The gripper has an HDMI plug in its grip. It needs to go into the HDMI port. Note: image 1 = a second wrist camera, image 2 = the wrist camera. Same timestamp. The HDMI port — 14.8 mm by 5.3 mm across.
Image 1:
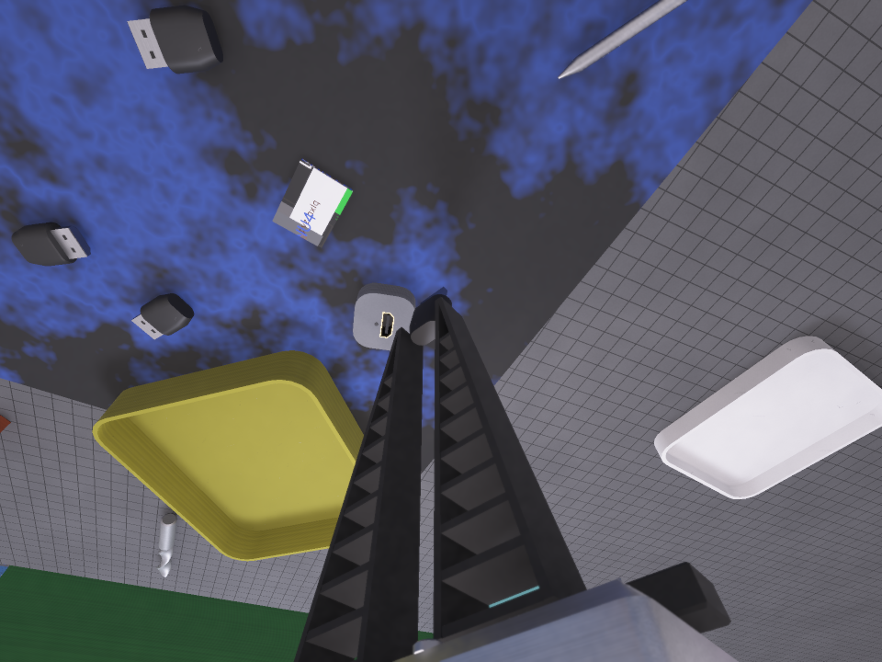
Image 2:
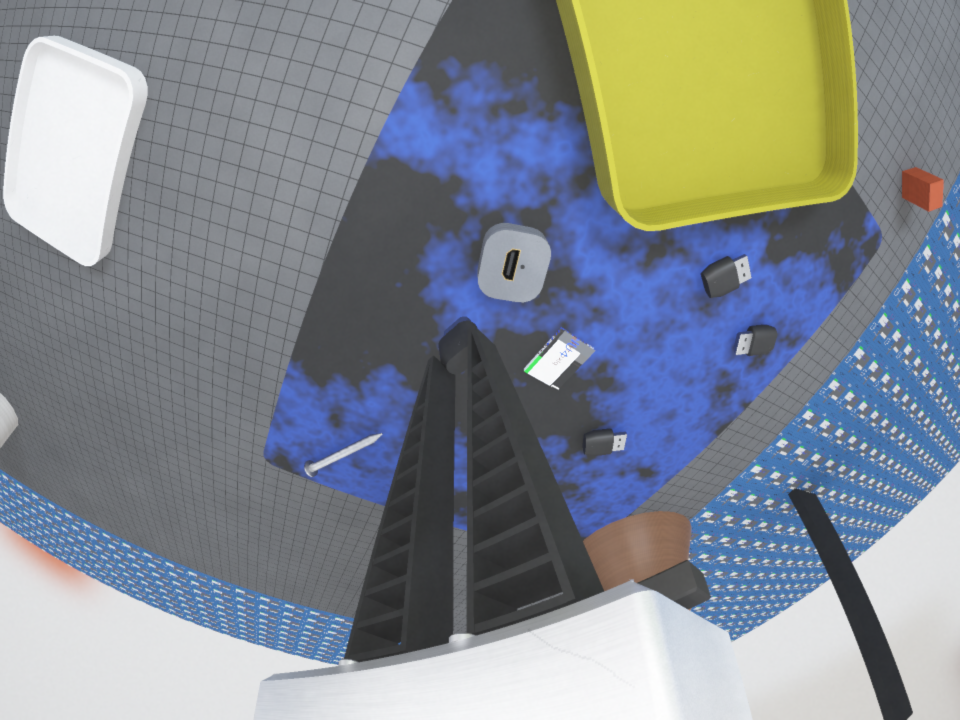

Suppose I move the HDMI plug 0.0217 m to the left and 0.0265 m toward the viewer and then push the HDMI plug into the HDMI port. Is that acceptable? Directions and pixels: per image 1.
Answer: Not yet. That move goes the wrong way. Tilt the HDMI plug's back end 7° to the right and 2° toward the viewer, pivoting on its tip. Twist it 38° anticlockwise, as seen from its back end. Shift the HDMI plug 0.0217 m to the left and 0.0265 m away from the viewer. Then push it straight in.
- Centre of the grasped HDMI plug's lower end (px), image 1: (435,297)
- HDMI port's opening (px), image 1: (387,325)
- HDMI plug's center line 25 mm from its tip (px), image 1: (427,331)
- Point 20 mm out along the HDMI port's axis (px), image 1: (383,350)
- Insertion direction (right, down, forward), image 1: [-0.02, -0.58, 0.81]
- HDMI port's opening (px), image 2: (510,264)
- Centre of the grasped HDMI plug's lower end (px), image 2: (455,326)
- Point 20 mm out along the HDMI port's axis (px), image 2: (514,284)
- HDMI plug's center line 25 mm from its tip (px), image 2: (462,358)
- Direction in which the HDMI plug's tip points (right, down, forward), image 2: [-0.14, -0.56, 0.82]
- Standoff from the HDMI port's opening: 0.0131 m
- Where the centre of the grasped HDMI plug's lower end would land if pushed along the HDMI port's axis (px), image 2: (456,312)
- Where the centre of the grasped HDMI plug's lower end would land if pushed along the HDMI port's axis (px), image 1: (435,283)
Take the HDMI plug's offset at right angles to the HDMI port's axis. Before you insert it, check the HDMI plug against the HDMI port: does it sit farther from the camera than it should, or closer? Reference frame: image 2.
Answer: Farther
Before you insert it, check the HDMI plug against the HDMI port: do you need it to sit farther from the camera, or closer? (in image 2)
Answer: Closer
